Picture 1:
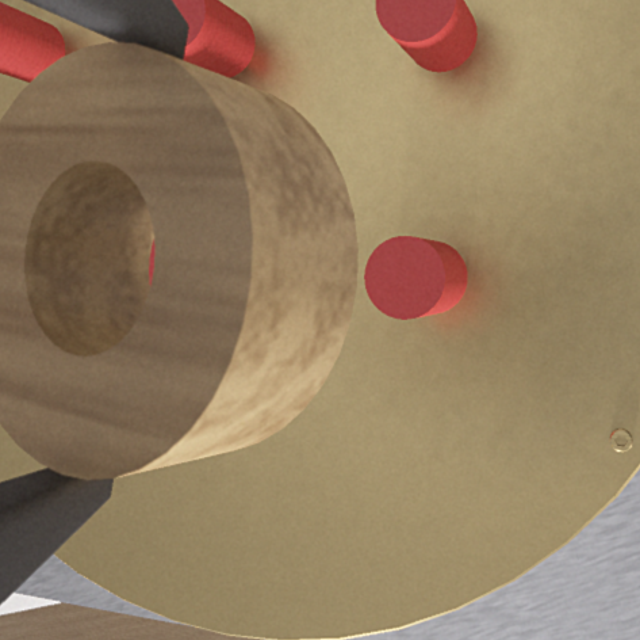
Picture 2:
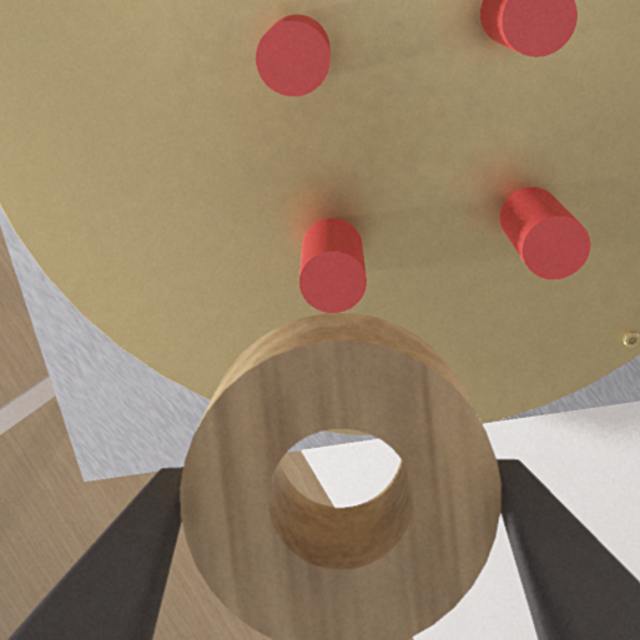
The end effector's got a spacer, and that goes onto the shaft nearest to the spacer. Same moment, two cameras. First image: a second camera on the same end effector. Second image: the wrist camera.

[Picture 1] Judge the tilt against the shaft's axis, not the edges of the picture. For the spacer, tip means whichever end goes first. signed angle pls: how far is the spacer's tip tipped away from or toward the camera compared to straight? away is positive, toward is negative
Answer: -14°
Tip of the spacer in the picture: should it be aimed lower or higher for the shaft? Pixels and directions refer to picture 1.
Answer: higher
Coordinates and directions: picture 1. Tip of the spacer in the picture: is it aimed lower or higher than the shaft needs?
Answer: lower
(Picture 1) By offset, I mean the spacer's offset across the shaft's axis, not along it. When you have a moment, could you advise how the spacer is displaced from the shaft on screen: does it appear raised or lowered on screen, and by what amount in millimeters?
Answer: Raised, 2 mm
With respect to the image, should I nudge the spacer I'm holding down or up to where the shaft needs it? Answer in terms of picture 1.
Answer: down
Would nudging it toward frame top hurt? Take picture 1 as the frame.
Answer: Yes
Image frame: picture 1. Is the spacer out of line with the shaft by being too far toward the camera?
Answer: No
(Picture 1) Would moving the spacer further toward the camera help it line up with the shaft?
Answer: Yes
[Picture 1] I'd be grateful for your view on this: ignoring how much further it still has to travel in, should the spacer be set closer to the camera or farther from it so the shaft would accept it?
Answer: closer
